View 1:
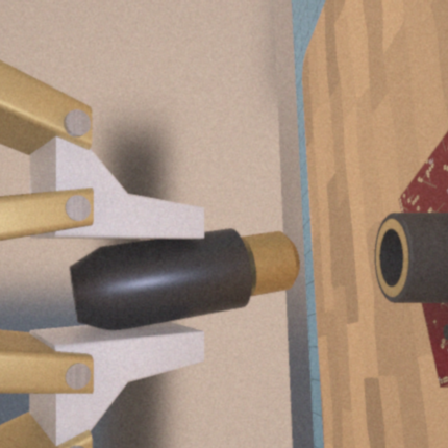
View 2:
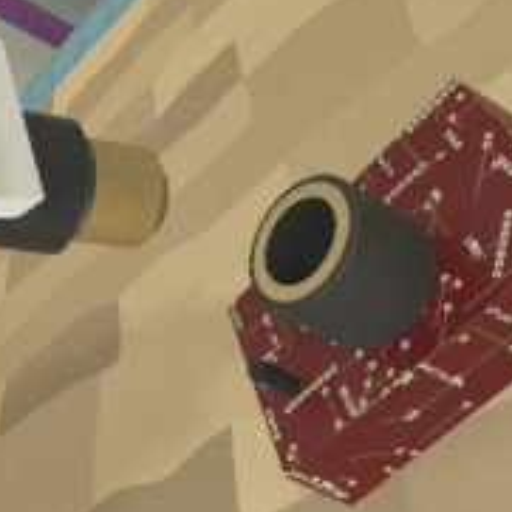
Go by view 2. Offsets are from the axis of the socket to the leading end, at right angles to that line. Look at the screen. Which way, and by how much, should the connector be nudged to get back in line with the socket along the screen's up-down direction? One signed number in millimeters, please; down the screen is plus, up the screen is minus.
-4.7 mm
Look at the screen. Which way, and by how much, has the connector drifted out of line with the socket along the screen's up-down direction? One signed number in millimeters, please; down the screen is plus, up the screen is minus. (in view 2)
+4.7 mm
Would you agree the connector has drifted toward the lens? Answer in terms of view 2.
Yes
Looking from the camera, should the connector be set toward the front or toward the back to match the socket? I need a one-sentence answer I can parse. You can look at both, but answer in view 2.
It should be set toward the back.
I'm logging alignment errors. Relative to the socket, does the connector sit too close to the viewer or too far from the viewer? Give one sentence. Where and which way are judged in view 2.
It sits too close to the viewer.
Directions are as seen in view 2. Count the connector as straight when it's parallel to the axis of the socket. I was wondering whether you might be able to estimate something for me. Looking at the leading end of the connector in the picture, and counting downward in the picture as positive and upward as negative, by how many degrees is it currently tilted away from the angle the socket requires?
-17°
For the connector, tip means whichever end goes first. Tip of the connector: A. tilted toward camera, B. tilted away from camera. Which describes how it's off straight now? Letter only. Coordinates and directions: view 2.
B
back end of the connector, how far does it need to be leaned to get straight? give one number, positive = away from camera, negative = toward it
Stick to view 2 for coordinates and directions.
+3°
